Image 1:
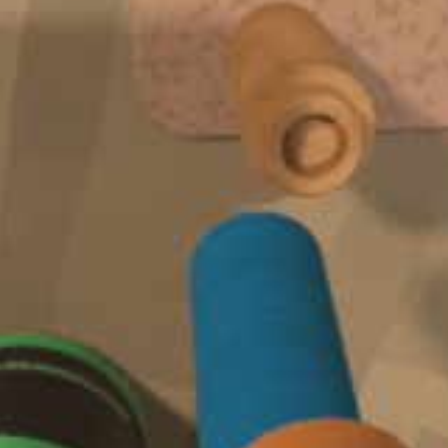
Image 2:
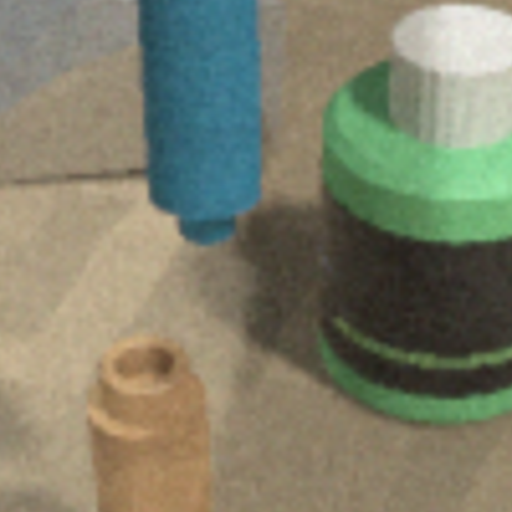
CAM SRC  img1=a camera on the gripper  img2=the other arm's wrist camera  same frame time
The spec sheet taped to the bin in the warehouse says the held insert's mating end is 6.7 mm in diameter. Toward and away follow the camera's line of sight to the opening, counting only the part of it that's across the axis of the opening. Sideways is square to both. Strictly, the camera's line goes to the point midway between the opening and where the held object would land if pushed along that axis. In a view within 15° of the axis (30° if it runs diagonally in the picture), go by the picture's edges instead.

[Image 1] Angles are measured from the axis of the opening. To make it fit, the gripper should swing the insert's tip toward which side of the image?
Left

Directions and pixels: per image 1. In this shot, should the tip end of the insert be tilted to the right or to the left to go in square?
It should be tilted to the left.

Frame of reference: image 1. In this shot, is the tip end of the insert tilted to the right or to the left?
It's tilted to the right.

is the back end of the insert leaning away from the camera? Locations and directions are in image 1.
yes

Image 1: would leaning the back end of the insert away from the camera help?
no

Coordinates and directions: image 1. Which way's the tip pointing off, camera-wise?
Toward the camera.

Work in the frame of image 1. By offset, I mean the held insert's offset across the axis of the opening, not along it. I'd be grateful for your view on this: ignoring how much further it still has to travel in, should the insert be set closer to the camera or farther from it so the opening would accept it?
closer

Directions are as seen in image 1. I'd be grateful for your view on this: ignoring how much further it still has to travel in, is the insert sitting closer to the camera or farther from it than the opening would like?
farther

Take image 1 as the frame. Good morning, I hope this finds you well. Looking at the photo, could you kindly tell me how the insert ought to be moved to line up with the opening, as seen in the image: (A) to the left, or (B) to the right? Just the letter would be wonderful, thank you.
B
